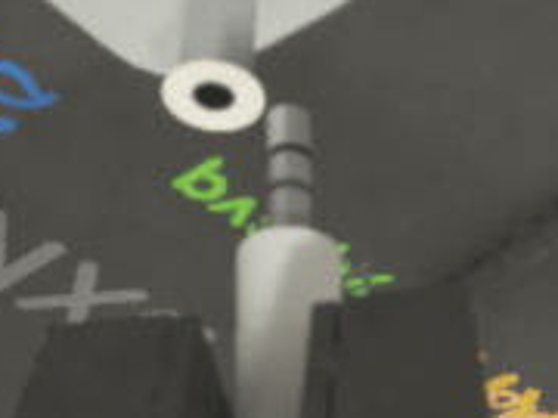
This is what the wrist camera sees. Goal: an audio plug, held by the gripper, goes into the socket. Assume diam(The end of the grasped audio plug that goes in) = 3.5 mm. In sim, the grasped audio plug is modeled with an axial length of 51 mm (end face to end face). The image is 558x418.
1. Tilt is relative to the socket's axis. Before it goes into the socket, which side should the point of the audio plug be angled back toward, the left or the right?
It should be angled back toward the right.

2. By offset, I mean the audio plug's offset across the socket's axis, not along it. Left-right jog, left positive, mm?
6.3 mm

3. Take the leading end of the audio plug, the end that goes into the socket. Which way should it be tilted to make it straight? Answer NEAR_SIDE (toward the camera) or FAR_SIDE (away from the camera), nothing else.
FAR_SIDE
